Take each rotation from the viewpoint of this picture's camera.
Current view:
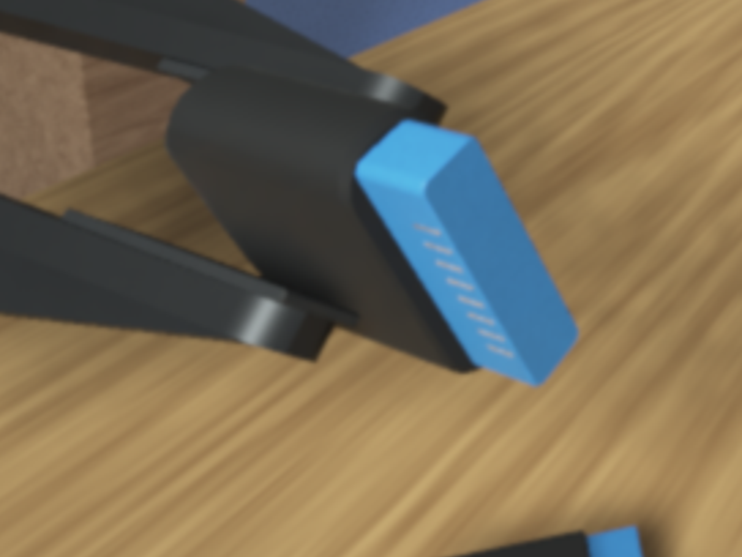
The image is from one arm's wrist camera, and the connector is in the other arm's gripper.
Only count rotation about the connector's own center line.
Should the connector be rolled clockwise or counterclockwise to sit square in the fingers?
counterclockwise
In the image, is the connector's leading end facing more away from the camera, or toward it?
toward
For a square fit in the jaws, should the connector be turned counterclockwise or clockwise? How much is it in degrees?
25° counterclockwise
